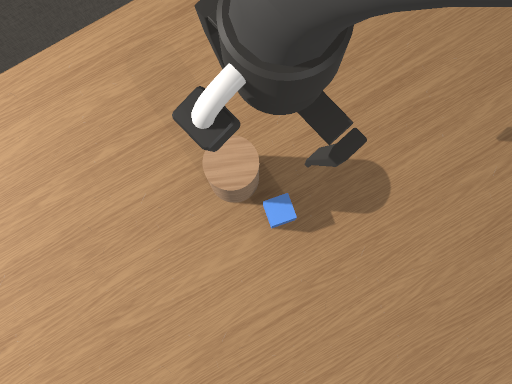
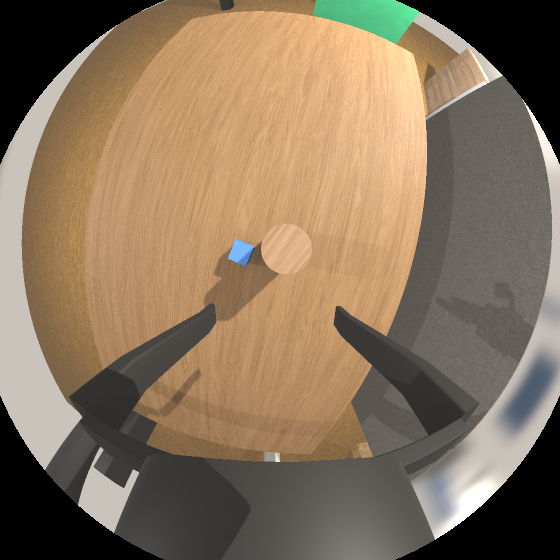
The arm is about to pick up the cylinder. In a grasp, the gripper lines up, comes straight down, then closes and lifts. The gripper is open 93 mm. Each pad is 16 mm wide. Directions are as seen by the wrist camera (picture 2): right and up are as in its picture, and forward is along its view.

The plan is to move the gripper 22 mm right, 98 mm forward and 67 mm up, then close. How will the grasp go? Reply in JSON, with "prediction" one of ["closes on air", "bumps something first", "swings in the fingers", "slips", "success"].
{"prediction": "success"}

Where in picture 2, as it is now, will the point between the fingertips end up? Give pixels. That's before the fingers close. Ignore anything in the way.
[294, 249]

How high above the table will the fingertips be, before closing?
58 mm

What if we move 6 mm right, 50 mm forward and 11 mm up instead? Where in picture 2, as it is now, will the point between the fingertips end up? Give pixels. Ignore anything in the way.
[282, 296]

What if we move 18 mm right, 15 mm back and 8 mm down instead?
[300, 331]

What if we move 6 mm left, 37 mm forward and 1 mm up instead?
[270, 307]

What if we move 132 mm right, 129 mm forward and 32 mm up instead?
[363, 276]
